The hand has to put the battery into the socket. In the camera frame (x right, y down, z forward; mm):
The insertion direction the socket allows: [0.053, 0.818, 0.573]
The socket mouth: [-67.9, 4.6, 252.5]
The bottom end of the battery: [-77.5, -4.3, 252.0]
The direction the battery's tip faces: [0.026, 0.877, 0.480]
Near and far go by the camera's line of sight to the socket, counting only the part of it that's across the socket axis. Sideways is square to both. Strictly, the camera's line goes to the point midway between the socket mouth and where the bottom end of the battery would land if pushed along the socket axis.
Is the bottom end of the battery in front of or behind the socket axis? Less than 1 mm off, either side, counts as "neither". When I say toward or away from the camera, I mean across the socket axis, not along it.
behind

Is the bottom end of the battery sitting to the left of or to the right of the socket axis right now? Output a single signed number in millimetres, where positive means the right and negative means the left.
-7

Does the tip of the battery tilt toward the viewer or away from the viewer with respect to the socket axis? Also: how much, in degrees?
5.3° toward

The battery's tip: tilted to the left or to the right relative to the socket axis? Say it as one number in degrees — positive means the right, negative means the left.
-3.7
